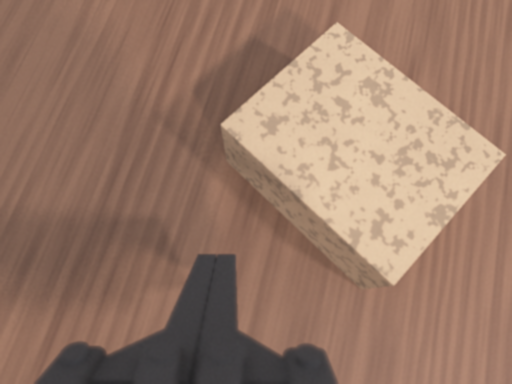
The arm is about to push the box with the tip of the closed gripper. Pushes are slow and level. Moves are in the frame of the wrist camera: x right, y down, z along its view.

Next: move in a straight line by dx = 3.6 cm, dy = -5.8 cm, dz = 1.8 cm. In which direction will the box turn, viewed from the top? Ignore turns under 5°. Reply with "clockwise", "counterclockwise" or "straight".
clockwise

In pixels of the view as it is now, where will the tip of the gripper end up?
[326, 108]

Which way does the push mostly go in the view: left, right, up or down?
up

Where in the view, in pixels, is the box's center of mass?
[349, 158]

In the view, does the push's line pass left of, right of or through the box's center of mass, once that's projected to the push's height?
Left of it
